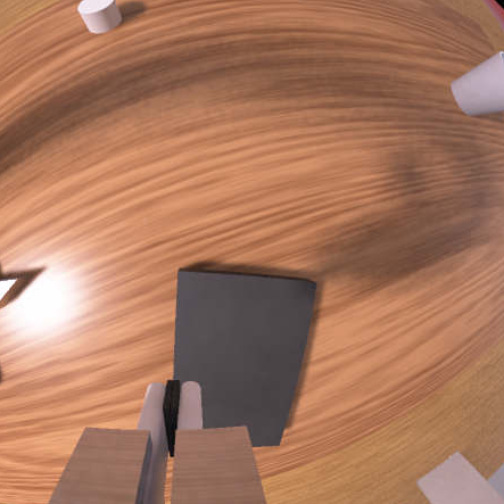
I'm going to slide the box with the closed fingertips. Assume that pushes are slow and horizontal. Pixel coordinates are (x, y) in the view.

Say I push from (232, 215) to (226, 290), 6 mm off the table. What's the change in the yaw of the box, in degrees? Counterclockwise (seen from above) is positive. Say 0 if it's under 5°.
0
